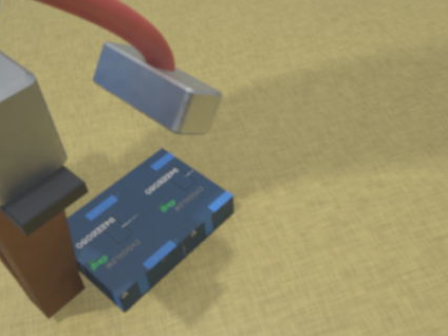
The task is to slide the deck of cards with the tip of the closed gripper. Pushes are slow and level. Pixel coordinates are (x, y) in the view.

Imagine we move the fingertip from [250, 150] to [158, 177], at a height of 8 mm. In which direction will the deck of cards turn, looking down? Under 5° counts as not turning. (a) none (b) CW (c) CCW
c
